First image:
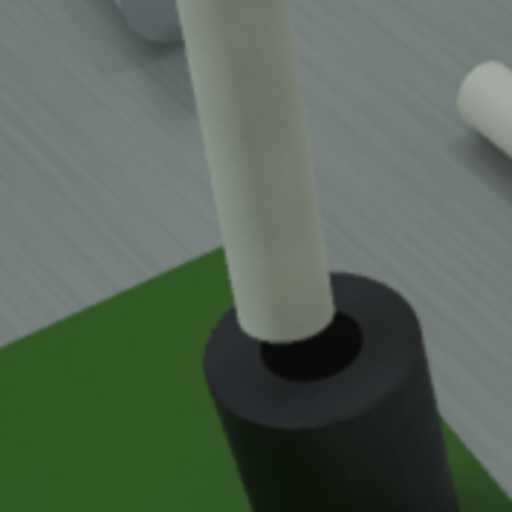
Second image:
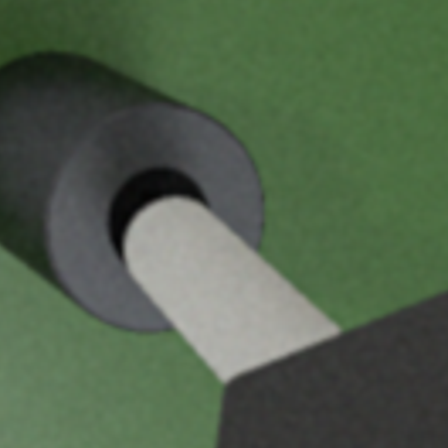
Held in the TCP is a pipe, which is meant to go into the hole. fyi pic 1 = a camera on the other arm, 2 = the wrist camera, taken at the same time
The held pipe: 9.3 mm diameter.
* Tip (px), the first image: (286, 313)
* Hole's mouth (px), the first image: (311, 344)
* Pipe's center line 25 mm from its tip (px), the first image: (246, 78)
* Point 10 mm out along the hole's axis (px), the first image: (290, 268)
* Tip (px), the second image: (175, 248)
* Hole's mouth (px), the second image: (158, 220)
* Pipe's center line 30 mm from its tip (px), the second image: (251, 326)
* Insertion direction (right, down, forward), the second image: [-0.47, -0.32, 0.82]
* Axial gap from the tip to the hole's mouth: 4 mm
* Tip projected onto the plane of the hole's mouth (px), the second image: (160, 239)
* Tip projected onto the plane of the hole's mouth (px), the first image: (294, 342)

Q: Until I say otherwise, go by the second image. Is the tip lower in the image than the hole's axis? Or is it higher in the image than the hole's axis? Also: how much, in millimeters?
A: Lower, 2 mm

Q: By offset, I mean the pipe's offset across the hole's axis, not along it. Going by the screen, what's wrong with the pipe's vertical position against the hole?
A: It's low

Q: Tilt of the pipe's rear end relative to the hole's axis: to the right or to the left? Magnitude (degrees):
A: Left, 8°

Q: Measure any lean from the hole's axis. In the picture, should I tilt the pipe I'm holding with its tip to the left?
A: Yes

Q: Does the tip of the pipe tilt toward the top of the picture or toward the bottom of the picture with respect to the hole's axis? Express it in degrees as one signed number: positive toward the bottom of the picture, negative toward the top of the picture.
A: 1

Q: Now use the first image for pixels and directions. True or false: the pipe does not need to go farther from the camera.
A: True
